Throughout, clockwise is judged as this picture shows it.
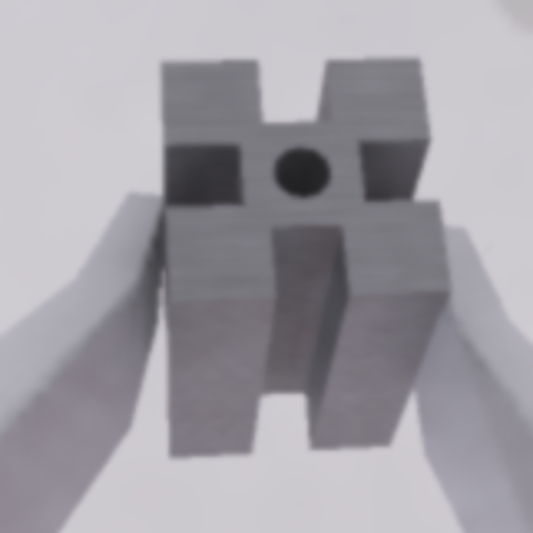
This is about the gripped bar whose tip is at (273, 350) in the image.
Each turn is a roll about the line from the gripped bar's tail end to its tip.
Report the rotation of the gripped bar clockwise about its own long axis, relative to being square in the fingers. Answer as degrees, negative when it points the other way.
-9
